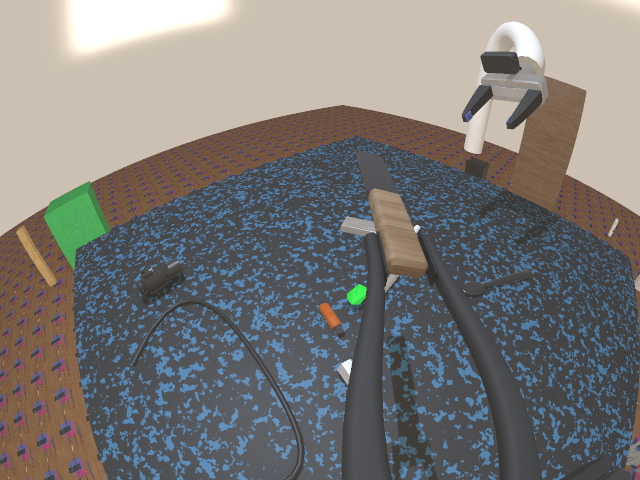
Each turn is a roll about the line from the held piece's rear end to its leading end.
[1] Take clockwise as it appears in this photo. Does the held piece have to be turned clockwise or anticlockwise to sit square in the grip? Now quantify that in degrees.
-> Anticlockwise, 12 deg
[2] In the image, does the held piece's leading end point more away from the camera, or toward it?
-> Away
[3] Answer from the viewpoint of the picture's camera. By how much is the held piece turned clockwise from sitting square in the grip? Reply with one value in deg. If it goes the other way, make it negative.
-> 12
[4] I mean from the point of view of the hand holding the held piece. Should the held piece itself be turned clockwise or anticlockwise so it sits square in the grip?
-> Anticlockwise
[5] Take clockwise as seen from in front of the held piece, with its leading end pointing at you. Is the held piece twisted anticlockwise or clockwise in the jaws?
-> Anticlockwise
